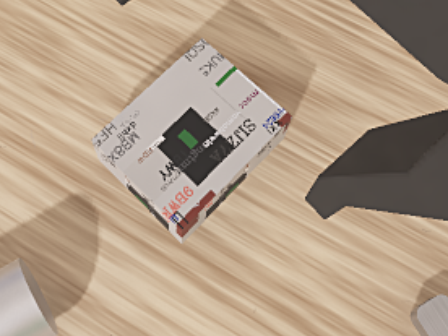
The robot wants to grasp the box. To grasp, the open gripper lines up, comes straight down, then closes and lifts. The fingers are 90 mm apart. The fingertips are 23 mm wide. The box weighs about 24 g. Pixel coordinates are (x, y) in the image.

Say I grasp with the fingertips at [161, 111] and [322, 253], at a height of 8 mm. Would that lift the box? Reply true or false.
false
